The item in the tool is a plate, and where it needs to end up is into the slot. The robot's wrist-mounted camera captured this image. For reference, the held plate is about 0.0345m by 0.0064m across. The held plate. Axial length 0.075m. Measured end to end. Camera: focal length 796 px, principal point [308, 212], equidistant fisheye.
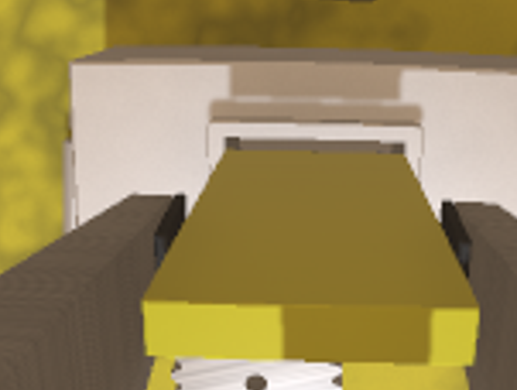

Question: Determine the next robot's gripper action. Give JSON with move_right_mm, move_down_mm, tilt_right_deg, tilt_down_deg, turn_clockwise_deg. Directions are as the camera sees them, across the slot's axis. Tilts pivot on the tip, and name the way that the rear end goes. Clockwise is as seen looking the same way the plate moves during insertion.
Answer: {"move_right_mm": 0.0, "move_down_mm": 0.5, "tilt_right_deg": 0, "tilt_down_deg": 0, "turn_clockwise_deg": 0}

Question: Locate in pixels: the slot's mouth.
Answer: [314, 160]

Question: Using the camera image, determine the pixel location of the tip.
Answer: [314, 167]

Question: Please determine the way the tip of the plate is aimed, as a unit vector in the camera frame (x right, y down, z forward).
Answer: [0.01, -0.28, 0.96]

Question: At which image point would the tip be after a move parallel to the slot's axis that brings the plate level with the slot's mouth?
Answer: [314, 158]

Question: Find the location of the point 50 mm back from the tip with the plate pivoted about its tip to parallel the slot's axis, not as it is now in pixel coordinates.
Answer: [312, 253]
